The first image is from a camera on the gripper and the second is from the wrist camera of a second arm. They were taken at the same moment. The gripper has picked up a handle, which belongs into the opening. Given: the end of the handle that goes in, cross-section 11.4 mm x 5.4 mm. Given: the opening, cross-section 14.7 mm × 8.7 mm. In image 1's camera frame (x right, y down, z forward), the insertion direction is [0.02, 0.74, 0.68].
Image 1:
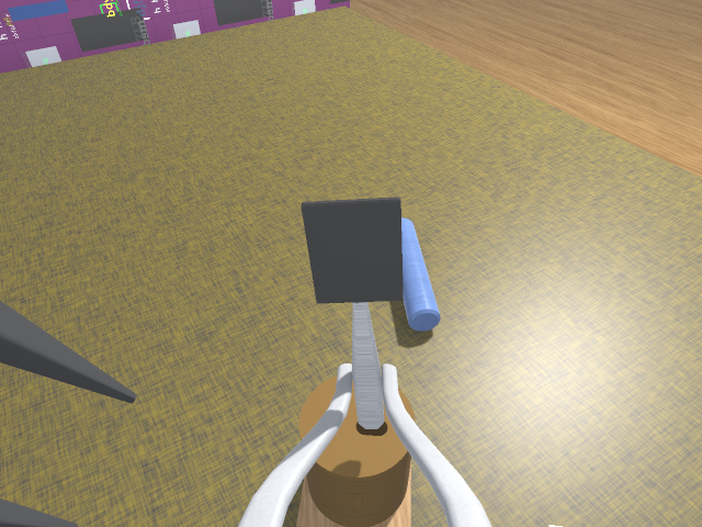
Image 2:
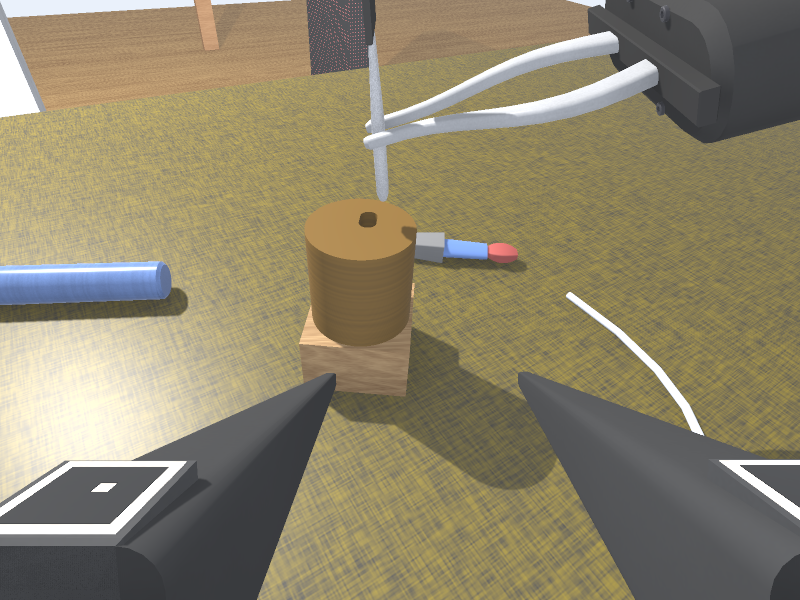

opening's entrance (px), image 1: (371, 426)
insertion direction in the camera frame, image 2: [-0.05, 0.75, 0.66]
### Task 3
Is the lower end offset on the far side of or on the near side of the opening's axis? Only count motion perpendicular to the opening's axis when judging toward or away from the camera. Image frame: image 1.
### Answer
near side
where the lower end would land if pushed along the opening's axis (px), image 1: (371, 441)
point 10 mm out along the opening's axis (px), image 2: (368, 201)
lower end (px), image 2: (383, 197)
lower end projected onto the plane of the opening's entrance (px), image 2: (382, 220)
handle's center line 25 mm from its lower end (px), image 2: (379, 148)
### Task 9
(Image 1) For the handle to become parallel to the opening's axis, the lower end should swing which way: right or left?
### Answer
left
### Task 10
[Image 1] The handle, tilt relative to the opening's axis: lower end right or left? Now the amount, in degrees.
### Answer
4.0° right
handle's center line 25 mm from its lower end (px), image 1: (368, 388)
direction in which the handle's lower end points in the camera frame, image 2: [0.04, 0.70, 0.71]
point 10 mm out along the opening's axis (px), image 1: (372, 415)
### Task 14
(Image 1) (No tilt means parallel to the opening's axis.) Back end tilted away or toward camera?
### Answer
away
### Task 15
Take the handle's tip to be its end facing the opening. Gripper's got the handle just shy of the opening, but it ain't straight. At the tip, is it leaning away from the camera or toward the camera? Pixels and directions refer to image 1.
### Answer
Toward
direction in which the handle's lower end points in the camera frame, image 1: [0.08, 0.79, 0.60]
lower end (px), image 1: (371, 426)
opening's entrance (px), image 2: (368, 219)
